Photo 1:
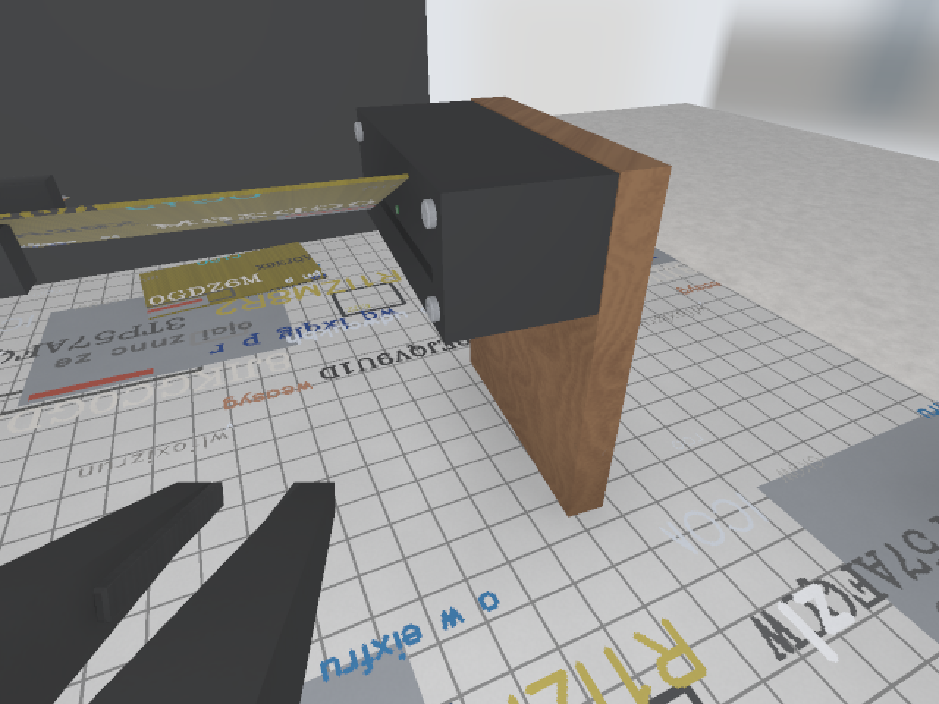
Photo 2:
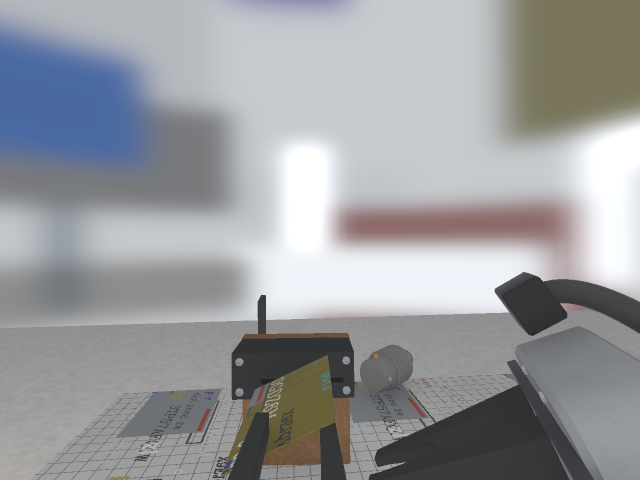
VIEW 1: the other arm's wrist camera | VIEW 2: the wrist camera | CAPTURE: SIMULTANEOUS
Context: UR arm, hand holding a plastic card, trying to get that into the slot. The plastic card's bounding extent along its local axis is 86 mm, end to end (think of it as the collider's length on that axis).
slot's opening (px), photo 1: (399, 227)
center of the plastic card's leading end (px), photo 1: (386, 194)
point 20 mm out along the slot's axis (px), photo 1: (316, 238)
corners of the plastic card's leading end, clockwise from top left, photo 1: (372, 204), (407, 174), (408, 179), (372, 208)
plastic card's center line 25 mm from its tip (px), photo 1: (282, 205)
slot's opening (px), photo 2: (302, 380)
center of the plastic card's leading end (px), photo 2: (291, 372)
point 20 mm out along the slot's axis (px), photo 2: (301, 393)
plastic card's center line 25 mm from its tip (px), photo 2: (289, 388)
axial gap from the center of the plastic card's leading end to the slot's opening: 1 mm
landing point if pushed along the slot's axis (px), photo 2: (291, 372)
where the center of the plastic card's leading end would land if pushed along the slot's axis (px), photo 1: (390, 193)
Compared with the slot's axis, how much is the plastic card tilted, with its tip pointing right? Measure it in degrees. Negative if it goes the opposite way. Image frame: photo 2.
0
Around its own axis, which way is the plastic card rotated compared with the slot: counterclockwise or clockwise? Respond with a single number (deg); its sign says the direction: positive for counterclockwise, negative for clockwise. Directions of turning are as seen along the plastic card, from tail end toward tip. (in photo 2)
+25
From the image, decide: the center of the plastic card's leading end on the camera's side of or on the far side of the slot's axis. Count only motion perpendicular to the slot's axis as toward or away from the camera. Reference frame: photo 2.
camera's side
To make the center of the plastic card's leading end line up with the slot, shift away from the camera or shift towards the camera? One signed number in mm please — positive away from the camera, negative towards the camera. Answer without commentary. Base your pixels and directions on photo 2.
+5
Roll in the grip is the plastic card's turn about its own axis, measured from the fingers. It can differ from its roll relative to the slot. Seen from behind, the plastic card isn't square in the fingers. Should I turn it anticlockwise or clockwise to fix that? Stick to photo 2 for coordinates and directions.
clockwise
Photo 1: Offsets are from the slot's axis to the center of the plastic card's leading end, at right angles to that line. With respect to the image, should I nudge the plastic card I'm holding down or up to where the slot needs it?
down
